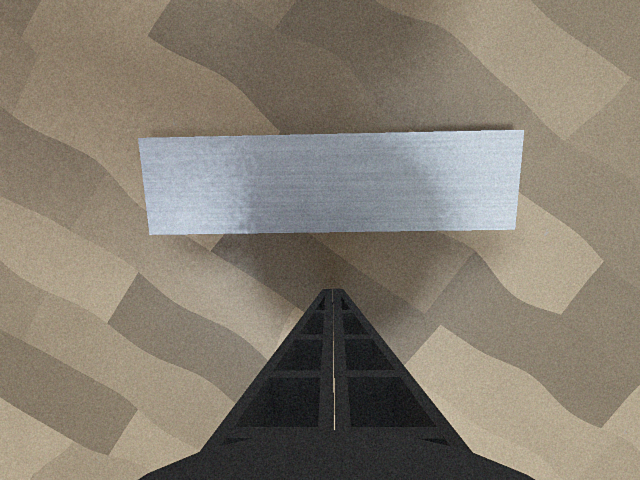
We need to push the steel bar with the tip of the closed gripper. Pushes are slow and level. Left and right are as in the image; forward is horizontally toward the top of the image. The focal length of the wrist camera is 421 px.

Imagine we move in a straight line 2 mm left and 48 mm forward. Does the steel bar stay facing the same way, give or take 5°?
Yes.
